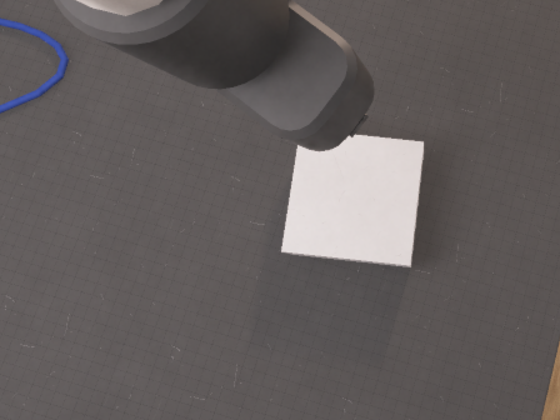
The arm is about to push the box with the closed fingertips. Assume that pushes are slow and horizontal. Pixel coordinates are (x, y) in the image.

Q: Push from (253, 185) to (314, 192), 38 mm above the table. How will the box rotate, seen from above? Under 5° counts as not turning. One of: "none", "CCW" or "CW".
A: none
